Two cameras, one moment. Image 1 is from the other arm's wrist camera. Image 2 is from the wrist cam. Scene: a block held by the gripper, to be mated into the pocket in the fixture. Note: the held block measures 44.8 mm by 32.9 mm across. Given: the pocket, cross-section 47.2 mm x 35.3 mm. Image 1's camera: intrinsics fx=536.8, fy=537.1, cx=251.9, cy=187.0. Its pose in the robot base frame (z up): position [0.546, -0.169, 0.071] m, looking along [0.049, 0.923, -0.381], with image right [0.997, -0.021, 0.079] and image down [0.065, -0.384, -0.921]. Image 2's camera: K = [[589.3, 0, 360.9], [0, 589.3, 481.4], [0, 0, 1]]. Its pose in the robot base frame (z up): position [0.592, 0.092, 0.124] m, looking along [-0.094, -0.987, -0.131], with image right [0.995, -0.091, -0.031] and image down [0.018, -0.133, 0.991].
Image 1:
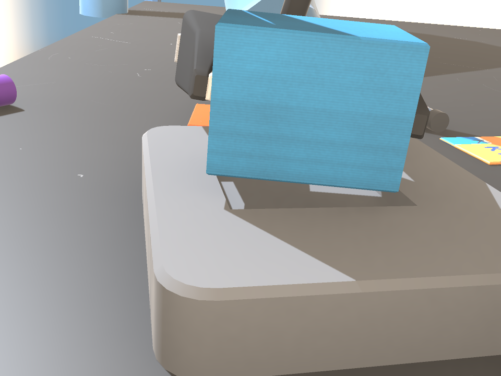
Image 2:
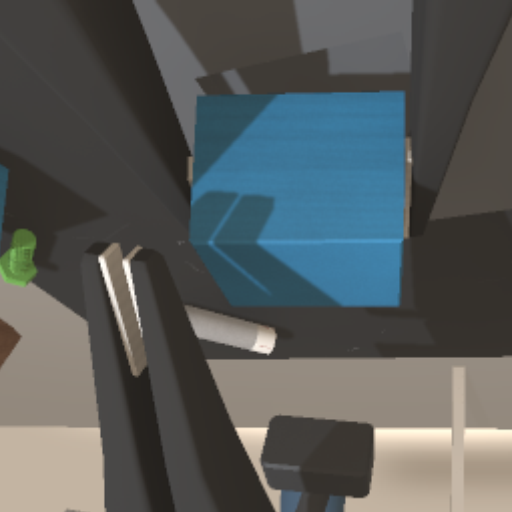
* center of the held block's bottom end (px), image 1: (298, 160)
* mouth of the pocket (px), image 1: (305, 179)
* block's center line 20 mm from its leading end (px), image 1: (308, 83)
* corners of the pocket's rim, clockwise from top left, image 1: (208, 157), (361, 157), (417, 205), (230, 209)
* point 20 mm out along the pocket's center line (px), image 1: (314, 106)
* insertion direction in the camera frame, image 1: [-0.08, 0.92, 0.38]
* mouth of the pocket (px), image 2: (321, 116)
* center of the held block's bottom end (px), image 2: (310, 143)
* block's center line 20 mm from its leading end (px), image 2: (308, 221)
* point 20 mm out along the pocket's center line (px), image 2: (318, 193)
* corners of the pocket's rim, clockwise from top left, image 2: (194, 78), (401, 31), (431, 149), (263, 177)
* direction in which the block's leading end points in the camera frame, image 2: [0.02, -0.99, 0.12]
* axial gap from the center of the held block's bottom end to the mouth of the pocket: 6 mm
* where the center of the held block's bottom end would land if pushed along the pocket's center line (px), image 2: (311, 121)
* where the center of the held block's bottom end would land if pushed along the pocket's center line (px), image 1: (295, 181)
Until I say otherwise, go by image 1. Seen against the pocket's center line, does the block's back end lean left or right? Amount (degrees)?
right, 1°
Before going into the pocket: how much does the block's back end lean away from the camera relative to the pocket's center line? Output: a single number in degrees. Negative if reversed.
-1
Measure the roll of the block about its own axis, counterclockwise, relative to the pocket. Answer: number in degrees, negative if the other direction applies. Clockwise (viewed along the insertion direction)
-14
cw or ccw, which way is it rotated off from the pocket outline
cw
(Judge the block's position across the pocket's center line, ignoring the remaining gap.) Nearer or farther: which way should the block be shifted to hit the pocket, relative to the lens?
Farther
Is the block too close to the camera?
Yes.
